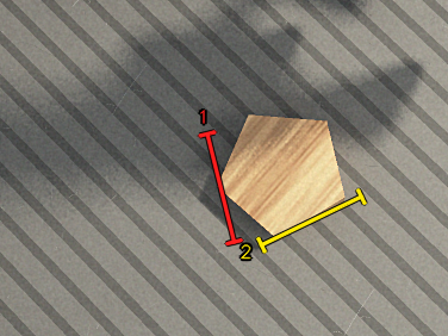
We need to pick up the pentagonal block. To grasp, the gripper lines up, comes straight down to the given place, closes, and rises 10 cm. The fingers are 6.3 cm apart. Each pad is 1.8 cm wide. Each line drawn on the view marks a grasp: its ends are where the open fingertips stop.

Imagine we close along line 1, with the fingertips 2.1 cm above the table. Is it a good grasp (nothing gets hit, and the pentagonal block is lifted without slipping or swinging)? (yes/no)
no
